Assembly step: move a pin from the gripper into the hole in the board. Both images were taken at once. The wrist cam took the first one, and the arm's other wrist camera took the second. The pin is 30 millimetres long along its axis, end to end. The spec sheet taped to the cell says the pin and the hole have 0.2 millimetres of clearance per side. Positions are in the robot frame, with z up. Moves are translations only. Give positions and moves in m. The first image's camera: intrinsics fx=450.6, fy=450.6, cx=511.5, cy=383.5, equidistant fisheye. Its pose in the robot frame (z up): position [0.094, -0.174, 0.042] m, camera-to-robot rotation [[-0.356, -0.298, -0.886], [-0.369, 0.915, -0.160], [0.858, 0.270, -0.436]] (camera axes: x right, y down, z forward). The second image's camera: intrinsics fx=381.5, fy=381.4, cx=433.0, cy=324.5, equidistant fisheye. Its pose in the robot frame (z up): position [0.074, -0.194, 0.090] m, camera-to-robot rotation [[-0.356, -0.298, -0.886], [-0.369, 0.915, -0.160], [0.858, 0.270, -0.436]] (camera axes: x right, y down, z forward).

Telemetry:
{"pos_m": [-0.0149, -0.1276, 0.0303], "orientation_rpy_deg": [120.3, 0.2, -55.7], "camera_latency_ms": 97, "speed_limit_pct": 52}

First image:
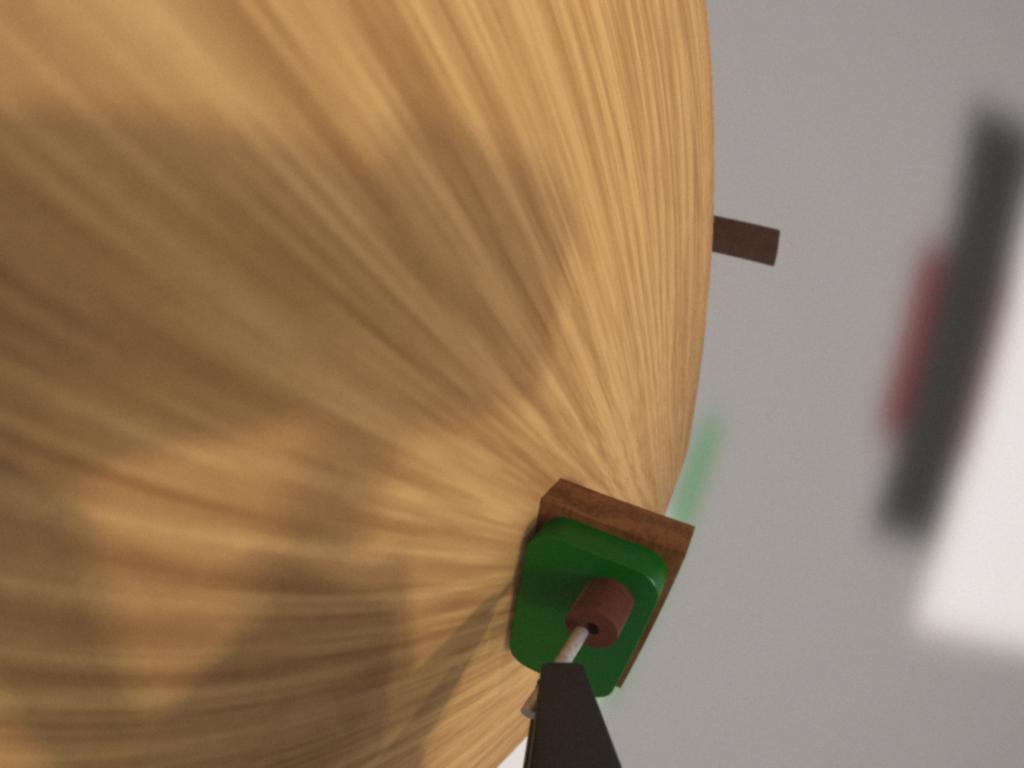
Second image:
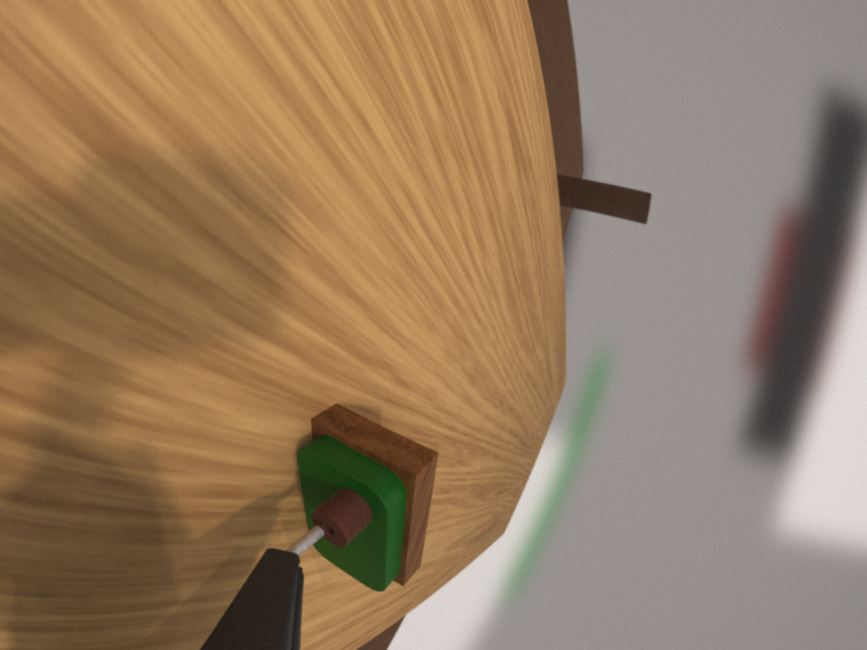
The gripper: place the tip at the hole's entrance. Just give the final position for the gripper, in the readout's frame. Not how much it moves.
[-0.0167, -0.1288, 0.0322]
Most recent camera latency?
97 ms
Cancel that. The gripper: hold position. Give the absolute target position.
[-0.0149, -0.1276, 0.0303]
